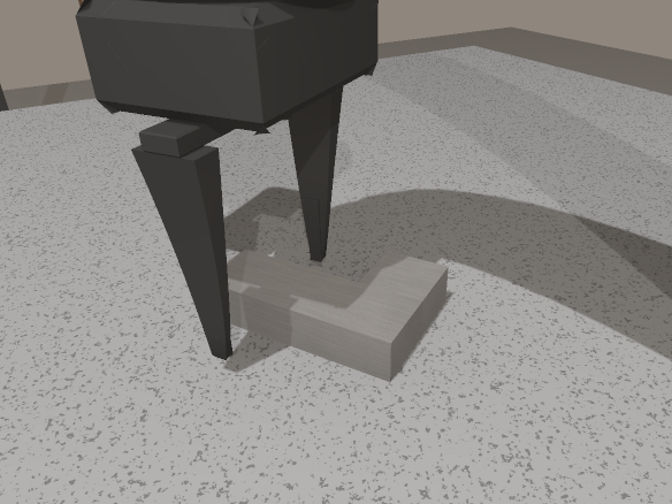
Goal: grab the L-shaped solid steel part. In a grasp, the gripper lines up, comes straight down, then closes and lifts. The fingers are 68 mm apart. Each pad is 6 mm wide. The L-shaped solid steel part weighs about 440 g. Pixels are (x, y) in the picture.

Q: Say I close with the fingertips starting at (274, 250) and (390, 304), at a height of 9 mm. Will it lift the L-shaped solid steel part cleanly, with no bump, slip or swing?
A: No
